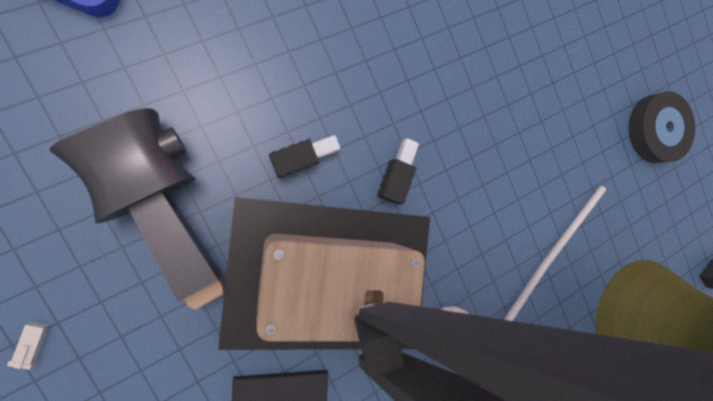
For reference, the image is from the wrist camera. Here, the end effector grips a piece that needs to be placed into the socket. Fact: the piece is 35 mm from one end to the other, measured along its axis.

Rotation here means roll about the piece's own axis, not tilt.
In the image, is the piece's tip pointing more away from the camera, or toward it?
away
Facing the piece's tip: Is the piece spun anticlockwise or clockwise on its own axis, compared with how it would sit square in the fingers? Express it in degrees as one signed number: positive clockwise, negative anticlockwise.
13
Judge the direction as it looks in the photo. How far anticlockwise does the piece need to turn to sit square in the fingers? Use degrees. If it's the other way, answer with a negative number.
-13
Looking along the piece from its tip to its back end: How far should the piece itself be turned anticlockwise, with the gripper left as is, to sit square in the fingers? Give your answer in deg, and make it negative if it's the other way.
13
